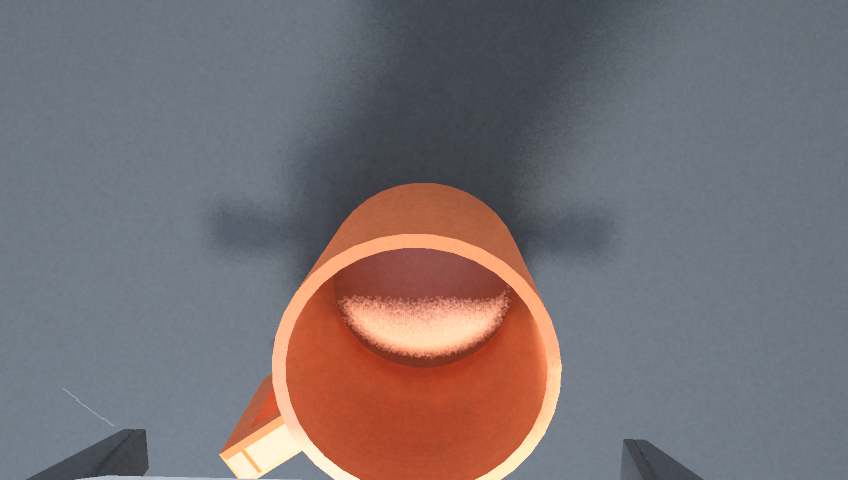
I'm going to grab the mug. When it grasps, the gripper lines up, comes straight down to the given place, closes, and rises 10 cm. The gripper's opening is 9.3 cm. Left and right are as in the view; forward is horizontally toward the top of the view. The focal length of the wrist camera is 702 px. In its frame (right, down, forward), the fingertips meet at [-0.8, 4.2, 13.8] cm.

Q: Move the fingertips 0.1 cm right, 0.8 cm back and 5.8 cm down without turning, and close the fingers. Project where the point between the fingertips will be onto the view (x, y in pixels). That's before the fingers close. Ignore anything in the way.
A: [402, 372]

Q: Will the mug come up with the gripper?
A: Yes

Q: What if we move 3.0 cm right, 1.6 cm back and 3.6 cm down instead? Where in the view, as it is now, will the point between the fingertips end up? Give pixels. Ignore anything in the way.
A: [515, 438]

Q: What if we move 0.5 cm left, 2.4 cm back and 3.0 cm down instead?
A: [374, 479]

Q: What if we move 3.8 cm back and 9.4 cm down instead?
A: [405, 409]
